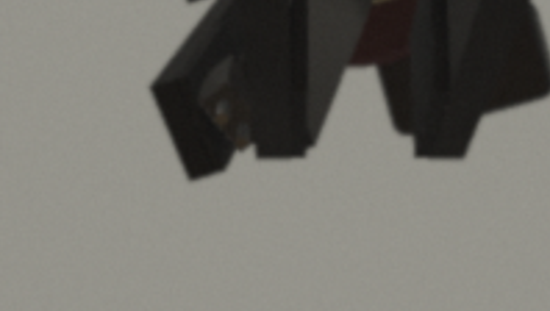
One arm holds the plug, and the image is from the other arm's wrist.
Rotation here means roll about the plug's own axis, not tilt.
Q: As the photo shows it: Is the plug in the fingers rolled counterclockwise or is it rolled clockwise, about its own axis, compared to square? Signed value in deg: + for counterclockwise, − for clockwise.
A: 18
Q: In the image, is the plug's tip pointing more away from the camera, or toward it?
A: Toward
